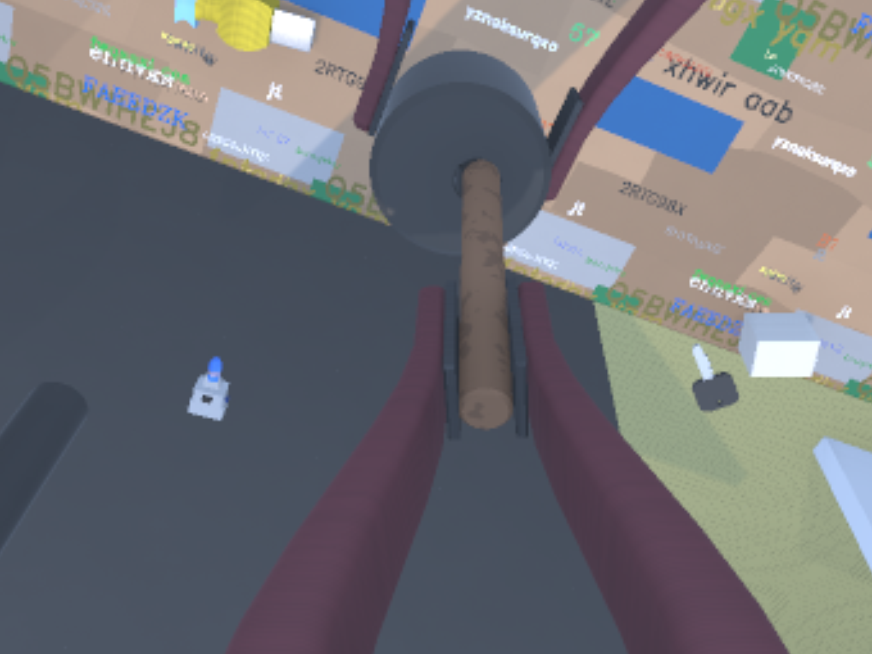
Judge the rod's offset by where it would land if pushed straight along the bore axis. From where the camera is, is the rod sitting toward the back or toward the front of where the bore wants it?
front

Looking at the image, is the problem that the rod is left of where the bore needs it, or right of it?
It's right of it.

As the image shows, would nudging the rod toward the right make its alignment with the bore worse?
Yes

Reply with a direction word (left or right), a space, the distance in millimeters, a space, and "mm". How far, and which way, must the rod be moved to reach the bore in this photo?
left 1 mm

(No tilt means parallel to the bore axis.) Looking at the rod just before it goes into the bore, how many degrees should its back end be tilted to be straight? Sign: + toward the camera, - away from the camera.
+6°
